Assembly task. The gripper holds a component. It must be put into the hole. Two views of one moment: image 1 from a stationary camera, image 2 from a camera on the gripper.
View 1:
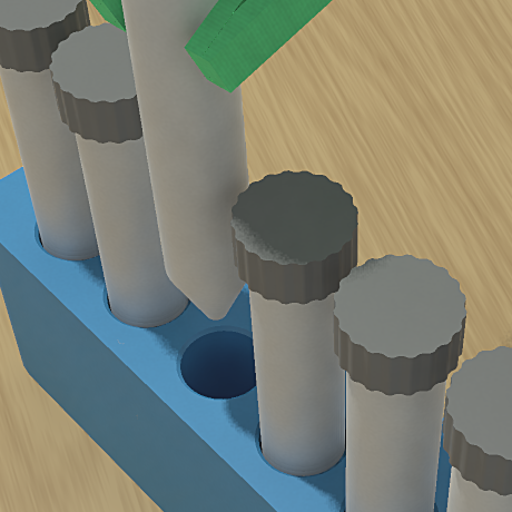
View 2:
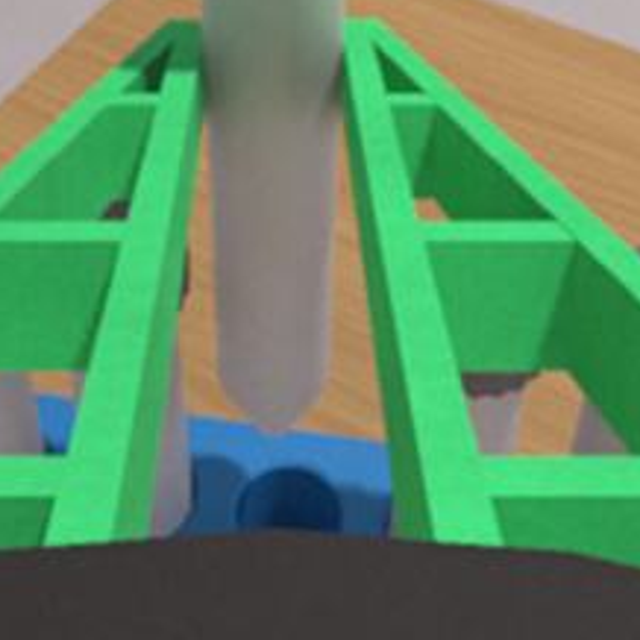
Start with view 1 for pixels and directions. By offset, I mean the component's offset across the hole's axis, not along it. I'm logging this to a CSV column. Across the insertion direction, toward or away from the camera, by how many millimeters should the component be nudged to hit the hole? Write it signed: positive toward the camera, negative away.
-3.6
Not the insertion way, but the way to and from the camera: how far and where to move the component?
3.6 mm farther from the camera
